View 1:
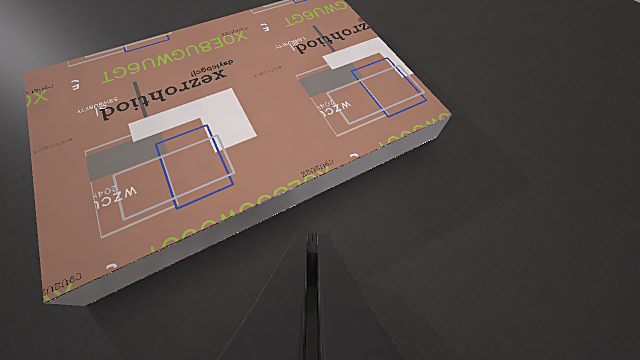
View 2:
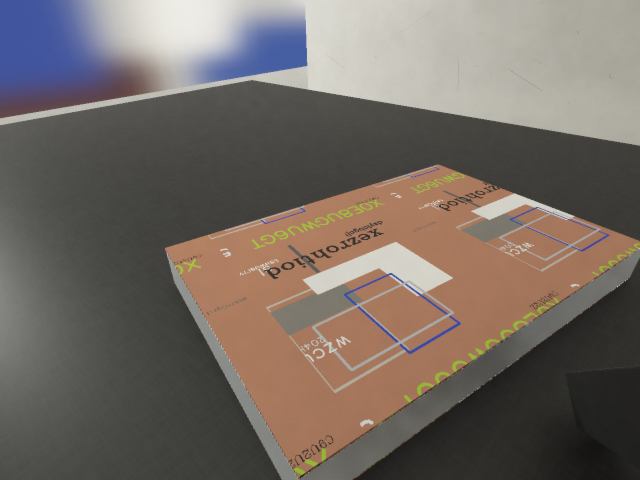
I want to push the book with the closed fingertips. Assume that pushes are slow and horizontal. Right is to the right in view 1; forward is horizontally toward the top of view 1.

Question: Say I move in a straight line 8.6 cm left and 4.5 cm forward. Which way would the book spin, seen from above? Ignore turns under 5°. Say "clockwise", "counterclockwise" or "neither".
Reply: clockwise
